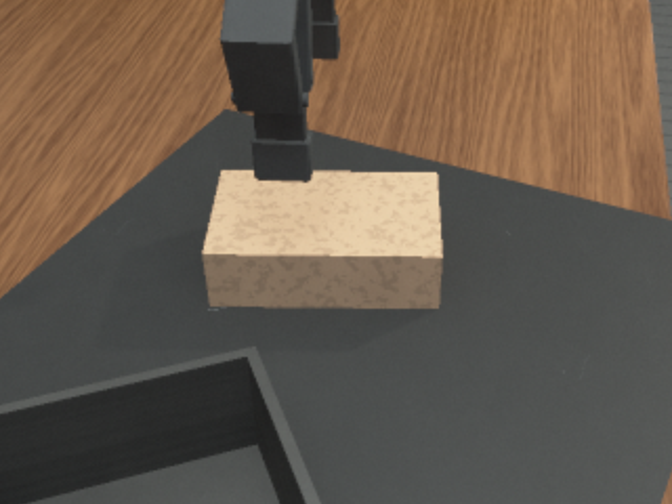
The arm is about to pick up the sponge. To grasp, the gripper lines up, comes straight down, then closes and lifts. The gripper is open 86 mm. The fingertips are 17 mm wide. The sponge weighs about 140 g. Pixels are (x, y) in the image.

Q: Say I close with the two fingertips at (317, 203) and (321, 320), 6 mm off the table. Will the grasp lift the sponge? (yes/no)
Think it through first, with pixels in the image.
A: Way in: clear.
The fingers overlap it by 21 mm from their tips.
Width at the pads: 64 mm
Once gripped, the pads press on it head-on.
Weight: about 140 g
Center of mass: (326, 237), 4 mm horizontally from the middle of where it's gripped
The pads can hold that.
Answer: yes
